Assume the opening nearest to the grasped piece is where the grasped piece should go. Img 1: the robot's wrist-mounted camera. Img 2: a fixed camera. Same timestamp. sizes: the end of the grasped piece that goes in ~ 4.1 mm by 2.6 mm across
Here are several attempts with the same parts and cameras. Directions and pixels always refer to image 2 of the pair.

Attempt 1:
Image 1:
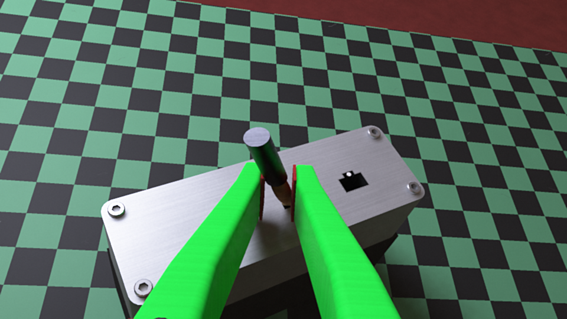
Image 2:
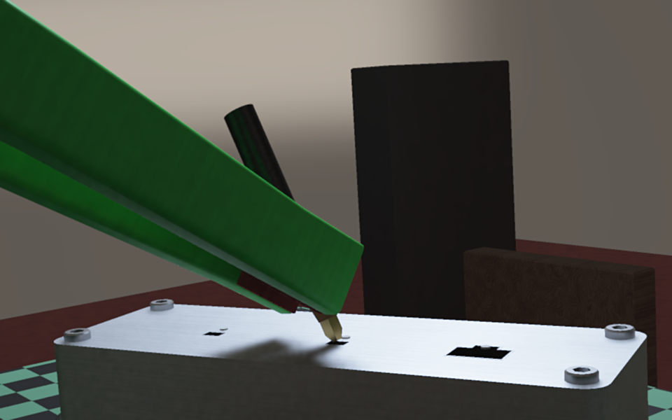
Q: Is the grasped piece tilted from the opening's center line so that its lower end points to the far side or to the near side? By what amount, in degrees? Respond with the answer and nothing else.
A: Near side, 12°
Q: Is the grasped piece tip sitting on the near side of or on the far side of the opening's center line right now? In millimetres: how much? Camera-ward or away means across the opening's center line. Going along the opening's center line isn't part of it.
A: Near side, 0.2 mm
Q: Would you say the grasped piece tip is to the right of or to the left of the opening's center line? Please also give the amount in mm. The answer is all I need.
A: Right, 0.1 mm

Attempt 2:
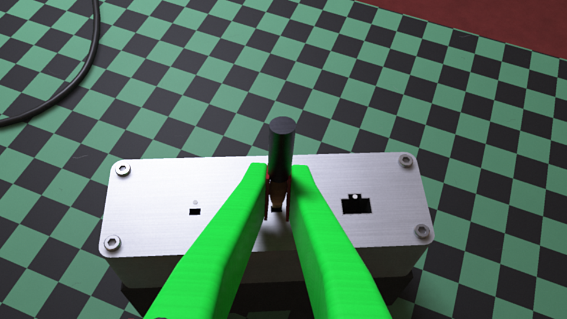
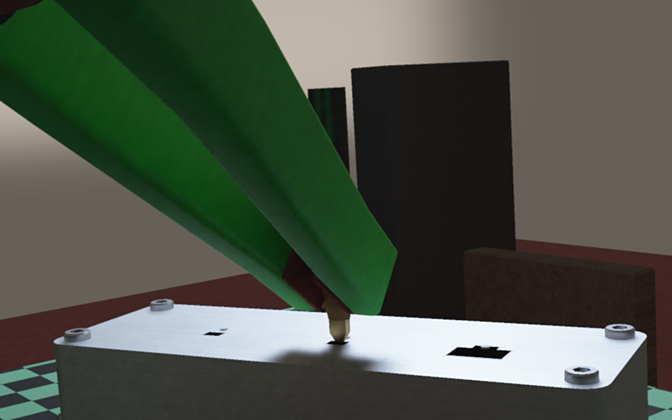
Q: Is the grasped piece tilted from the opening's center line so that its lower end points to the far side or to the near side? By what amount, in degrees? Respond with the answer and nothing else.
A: Far side, 1°
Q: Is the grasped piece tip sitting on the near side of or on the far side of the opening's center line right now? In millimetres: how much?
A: Far side, 0.9 mm
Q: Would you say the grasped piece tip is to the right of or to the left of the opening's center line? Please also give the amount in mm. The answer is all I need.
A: Right, 0.7 mm

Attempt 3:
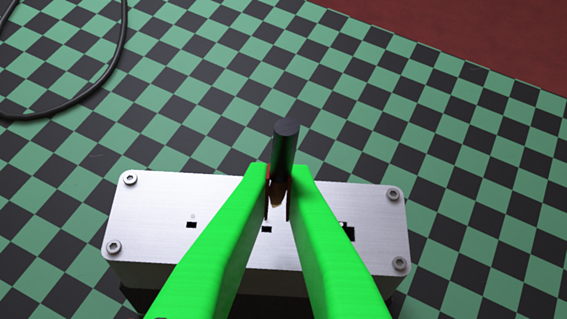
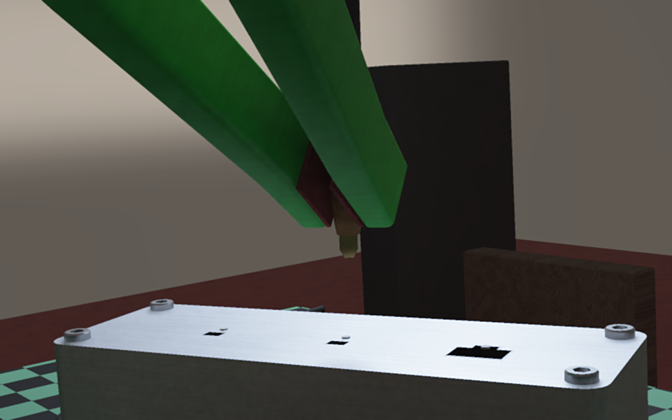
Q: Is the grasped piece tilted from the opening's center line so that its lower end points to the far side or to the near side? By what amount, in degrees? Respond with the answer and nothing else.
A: Far side, 1°
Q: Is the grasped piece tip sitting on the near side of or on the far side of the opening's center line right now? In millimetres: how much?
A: Far side, 0.3 mm
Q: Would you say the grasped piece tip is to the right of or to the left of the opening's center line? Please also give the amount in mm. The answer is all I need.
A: Right, 3.8 mm

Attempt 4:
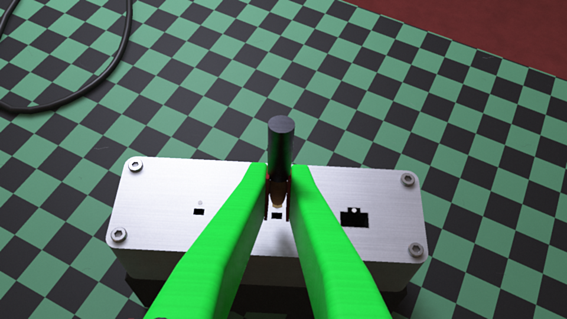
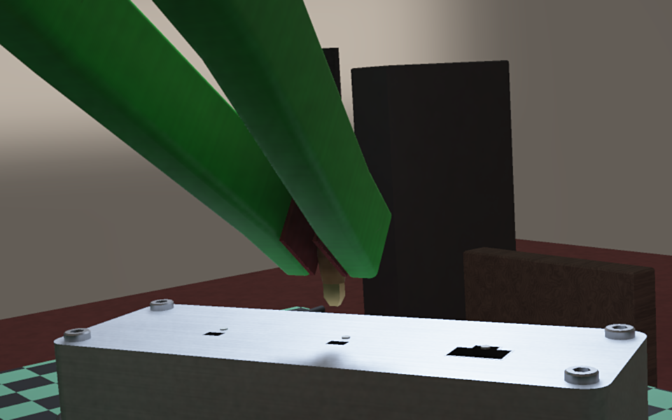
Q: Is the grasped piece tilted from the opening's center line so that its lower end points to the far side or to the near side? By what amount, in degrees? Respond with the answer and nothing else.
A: 0°
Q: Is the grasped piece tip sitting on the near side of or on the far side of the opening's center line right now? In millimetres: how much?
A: 0.0 mm
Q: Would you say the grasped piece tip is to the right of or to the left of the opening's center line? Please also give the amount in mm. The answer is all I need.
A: 0.0 mm
